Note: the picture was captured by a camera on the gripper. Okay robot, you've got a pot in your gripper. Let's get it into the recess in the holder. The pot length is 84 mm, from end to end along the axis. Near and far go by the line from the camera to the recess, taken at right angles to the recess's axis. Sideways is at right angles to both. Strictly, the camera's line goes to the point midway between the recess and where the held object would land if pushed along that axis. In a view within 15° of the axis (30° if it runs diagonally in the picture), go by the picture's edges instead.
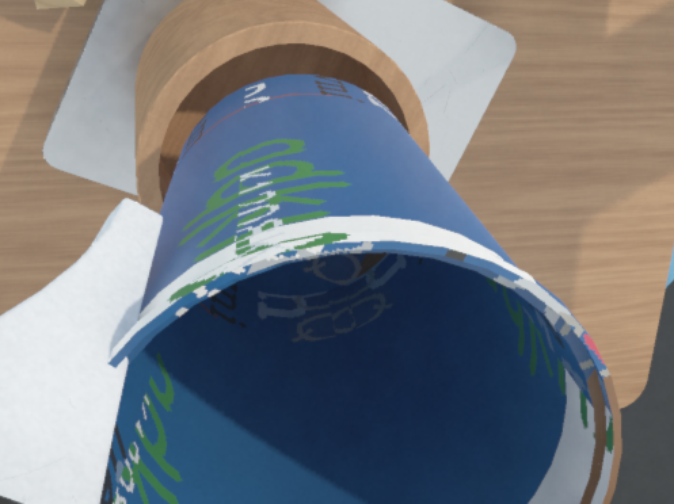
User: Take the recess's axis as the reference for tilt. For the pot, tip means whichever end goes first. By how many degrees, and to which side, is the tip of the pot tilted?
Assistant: 7° to the right
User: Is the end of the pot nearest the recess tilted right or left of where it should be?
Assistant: right
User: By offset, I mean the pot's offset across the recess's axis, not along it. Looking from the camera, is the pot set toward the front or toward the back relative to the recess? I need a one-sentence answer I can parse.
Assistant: It is set toward the back.
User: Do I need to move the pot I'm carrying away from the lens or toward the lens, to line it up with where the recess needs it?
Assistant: I need to move it toward the lens.
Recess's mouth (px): (290, 168)
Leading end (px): (298, 191)
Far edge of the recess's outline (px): (339, 266)
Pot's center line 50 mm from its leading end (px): (322, 325)
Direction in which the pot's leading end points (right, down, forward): [-0.14, -0.32, 0.94]
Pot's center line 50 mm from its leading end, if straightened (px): (360, 314)
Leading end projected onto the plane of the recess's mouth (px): (292, 178)
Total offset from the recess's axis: 3 mm
